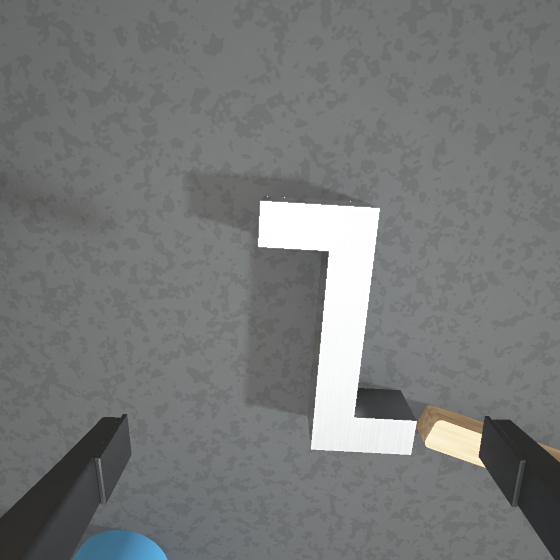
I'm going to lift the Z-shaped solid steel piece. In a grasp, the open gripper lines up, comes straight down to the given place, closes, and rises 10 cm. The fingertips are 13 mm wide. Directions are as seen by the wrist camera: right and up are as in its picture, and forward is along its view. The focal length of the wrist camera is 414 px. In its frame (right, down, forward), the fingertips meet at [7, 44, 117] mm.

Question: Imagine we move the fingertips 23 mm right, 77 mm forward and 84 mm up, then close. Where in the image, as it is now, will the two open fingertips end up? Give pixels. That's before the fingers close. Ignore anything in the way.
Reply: [239, 193] and [450, 194]

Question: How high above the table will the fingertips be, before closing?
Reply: 21 mm

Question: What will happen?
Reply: It slips out as the fingers close.

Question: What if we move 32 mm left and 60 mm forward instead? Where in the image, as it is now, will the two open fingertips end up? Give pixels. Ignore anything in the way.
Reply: [106, 381] and [338, 382]

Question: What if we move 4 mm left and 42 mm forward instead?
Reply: [159, 393] and [417, 394]

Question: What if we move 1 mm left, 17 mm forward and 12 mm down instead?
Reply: [144, 451] and [450, 452]
